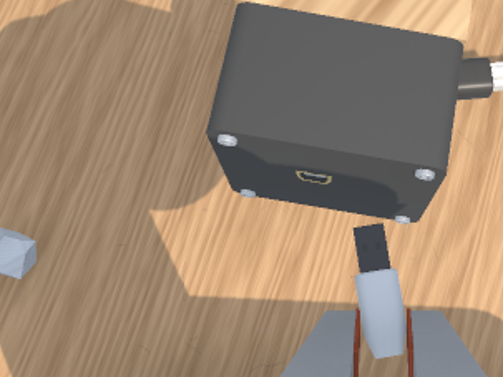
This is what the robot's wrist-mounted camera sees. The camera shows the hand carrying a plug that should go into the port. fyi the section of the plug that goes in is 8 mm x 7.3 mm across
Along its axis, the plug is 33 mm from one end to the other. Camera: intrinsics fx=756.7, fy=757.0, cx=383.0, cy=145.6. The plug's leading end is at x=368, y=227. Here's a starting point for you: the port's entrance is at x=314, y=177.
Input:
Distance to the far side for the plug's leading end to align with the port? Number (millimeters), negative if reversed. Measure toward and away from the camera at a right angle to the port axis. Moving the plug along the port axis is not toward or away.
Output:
+16

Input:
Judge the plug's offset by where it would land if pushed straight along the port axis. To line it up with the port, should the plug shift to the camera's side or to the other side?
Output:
the other side

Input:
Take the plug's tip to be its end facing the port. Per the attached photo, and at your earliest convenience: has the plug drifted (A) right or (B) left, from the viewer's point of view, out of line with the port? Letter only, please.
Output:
A

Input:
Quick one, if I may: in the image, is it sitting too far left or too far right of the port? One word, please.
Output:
right

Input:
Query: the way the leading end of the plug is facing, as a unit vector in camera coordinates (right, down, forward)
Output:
[-0.16, -0.96, 0.25]

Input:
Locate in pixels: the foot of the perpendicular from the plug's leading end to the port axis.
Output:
x=304, y=227

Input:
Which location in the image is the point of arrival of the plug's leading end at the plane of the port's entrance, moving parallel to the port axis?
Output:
x=377, y=173
